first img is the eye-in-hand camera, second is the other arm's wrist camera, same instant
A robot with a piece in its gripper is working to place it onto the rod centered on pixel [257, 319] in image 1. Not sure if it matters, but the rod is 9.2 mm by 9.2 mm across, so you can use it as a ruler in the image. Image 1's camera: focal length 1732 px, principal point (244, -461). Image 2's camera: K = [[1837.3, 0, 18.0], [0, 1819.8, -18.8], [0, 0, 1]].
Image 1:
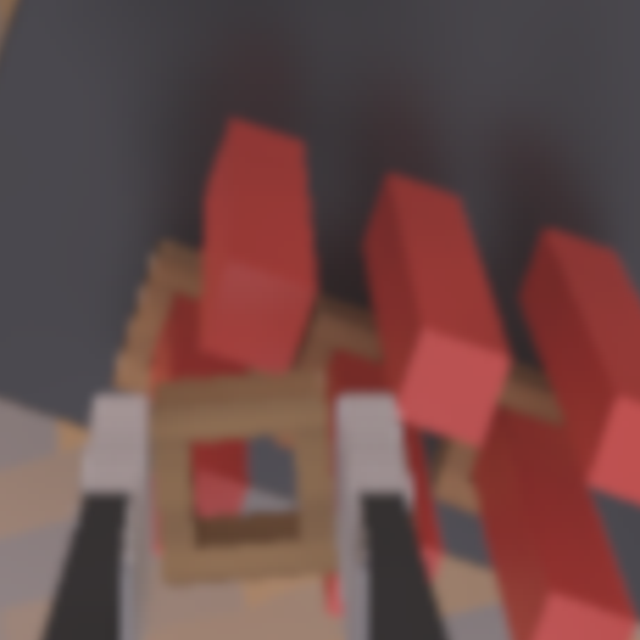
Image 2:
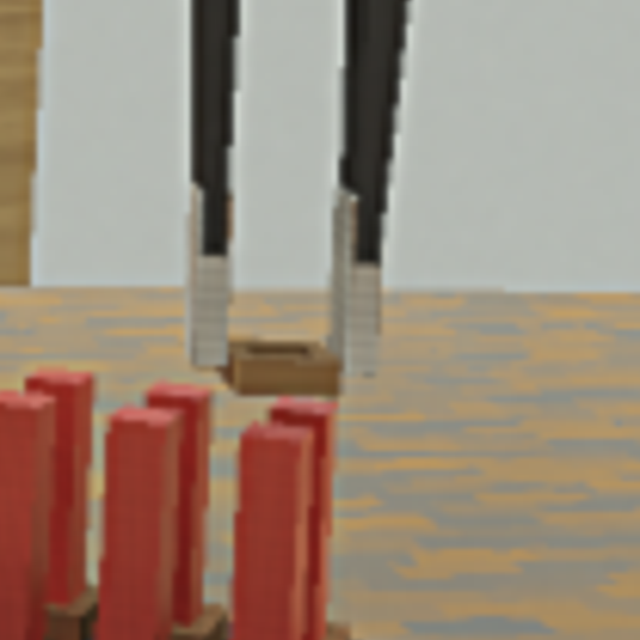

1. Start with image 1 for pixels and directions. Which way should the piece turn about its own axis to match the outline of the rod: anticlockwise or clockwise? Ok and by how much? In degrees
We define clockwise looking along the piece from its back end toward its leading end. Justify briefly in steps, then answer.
Across its leading end, its midline runs from (159, 467) to (330, 453)
Matched to the rod, that would run from (163, 432) to (325, 488)
So it's rolled about 24° anticlockwise
So: 24° clockwise
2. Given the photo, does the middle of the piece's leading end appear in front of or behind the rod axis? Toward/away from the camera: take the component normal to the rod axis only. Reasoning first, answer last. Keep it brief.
Image 1: leading end at (244, 460), rod at (257, 319)
Image 2: leading end at (276, 385), rod at (276, 431)
Let g be the gap along the axis, d the offset away from image 1's camera, and s the offset to the right in image 1
s ≈ -1.4 mm
In image 1 it looks 12.3 mm out along the axis: 0.41 g + 0.91 d + 0.01 s = 12.3
In image 2 it looks 7.1 mm out along the axis: 0.97 g + 0.22 d - 0.03 s = 7.1
Solving: g = 4.7 mm, d = 11.4 mm
So: Behind
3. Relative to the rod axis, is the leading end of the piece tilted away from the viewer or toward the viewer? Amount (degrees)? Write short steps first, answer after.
If it were straight, the piece would be seen about 28° from end-on
It's seen about 28° from end-on
Its back end leans 28 - 28 = 0°
So: 0°
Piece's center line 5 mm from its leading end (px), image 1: (244, 488)
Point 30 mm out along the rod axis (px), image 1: (260, 484)
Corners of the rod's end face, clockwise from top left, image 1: (228, 260), (316, 291), (286, 379), (198, 348)
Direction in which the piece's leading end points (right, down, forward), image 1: [0.00, 0.00, 1.00]
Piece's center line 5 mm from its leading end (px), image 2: (278, 353)
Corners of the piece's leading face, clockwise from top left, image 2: (215, 372), (317, 375), (342, 398), (233, 394)
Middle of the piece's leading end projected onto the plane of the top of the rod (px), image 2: (275, 414)
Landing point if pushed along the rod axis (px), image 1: (244, 435)
